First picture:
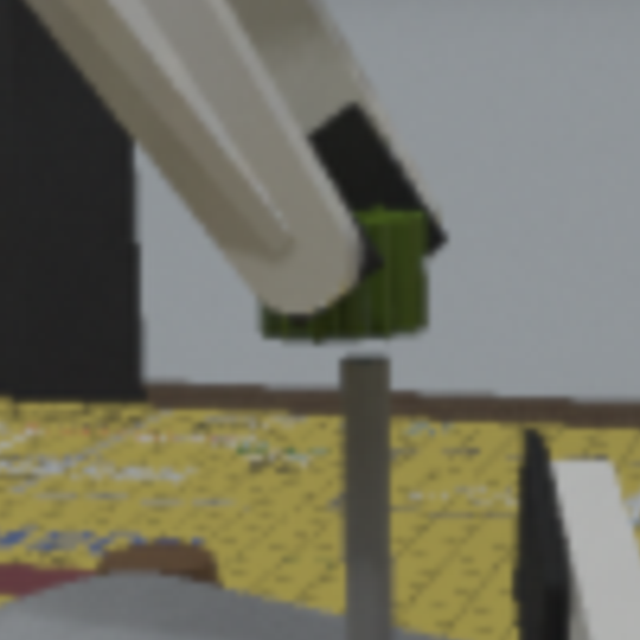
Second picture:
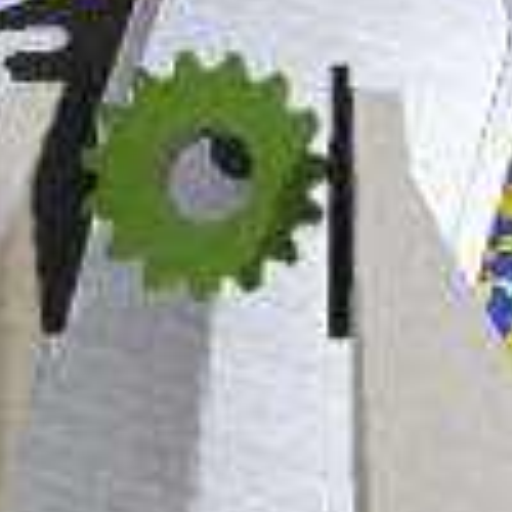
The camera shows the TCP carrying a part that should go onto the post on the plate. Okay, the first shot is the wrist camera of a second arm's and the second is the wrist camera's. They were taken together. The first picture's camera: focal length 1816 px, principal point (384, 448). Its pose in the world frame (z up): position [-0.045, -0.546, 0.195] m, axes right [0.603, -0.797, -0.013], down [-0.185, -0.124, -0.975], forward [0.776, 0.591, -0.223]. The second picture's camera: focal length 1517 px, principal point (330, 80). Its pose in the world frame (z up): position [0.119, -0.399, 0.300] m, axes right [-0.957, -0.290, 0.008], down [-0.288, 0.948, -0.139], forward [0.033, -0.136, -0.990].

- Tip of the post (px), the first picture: (364, 359)
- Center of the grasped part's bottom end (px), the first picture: (344, 329)
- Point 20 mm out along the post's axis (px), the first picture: (362, 196)
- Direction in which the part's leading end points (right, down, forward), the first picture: [0.03, 0.97, 0.22]
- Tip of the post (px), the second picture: (241, 147)
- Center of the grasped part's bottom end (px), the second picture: (215, 182)
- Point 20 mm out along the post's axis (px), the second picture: (229, 124)
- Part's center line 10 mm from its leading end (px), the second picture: (208, 176)
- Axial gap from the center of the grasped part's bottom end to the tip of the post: 3.1 mm
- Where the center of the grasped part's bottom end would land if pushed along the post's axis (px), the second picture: (217, 185)
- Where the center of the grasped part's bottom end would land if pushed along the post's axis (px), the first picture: (344, 354)
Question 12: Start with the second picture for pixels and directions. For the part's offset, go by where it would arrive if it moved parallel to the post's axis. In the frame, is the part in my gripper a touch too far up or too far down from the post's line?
down
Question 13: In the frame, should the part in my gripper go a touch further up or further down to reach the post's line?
up
